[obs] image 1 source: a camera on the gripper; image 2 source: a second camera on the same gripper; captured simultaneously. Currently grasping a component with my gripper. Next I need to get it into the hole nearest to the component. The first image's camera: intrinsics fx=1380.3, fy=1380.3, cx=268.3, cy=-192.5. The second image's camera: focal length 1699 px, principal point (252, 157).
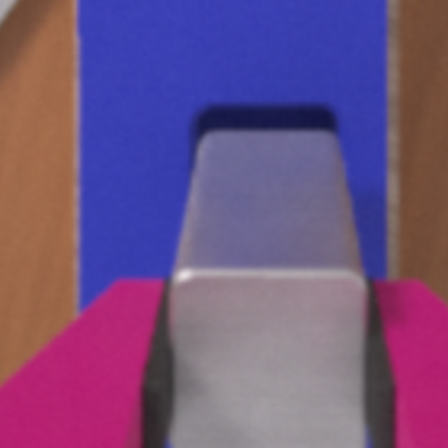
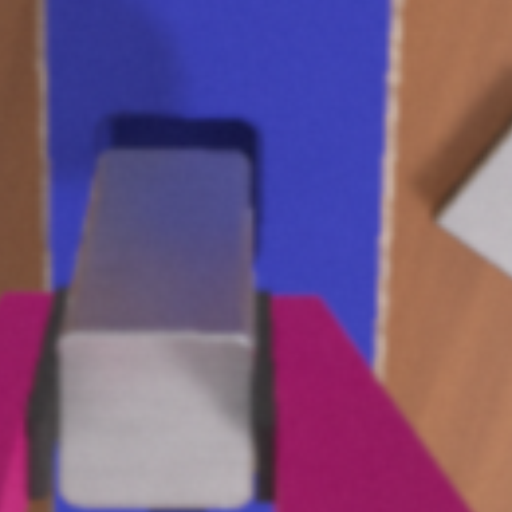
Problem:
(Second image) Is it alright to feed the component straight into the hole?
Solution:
Yes. It's lined up and straight, so push it straight in.

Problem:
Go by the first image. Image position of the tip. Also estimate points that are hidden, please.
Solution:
(270, 201)

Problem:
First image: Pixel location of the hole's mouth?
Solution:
(267, 180)

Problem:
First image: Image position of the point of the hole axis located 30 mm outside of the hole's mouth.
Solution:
(267, 260)

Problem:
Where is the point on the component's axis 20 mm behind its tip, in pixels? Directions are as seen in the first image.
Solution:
(269, 256)

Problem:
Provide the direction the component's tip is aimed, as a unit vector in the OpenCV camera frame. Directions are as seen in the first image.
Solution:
[0.00, -0.02, 1.00]

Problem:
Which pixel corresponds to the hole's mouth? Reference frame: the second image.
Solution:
(178, 193)

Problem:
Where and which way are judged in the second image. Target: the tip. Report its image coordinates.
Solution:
(173, 220)

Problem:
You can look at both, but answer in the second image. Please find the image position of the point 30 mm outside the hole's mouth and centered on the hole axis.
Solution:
(168, 293)

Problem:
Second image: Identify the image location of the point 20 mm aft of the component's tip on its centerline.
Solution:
(167, 290)

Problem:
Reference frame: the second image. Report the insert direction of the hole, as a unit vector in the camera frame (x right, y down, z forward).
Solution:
[-0.01, -0.33, 0.94]

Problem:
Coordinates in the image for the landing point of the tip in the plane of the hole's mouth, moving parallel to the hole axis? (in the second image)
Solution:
(175, 193)

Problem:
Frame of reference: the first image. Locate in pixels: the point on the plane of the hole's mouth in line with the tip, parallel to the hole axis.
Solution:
(269, 180)

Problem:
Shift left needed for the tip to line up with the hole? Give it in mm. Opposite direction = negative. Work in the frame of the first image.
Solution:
+0.3

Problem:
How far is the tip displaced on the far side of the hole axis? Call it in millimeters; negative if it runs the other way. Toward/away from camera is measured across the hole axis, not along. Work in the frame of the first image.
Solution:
0.0

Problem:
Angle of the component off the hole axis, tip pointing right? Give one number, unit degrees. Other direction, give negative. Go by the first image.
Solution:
0
